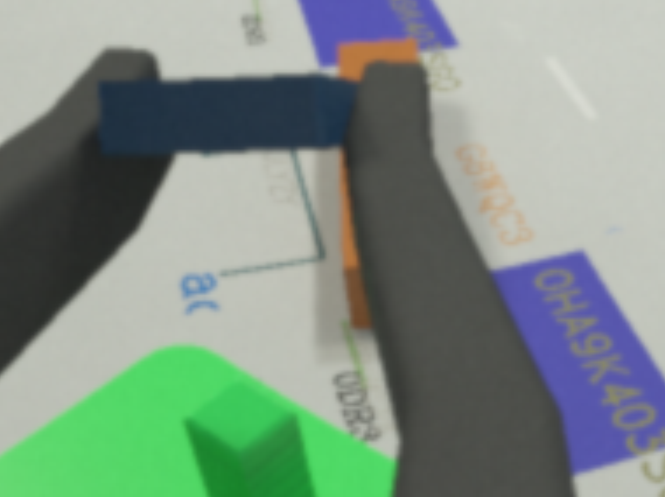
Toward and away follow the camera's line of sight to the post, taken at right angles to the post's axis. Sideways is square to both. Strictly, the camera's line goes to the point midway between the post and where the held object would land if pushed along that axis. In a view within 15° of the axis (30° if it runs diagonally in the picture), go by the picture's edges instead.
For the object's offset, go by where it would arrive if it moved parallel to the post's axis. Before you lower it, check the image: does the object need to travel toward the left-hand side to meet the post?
Yes
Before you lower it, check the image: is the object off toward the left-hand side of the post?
No
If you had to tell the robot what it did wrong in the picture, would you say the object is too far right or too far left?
I'd say it's too far right.
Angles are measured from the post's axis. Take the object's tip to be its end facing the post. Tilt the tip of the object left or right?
Right
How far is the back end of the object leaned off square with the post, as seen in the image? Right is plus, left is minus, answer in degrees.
7°
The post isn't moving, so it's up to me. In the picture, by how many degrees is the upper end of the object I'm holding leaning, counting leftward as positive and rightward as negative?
-7°
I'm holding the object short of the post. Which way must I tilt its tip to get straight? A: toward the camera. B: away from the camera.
B
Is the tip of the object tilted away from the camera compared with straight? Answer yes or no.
no
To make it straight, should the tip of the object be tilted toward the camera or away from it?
The tip should be tilted 34° away from the camera.
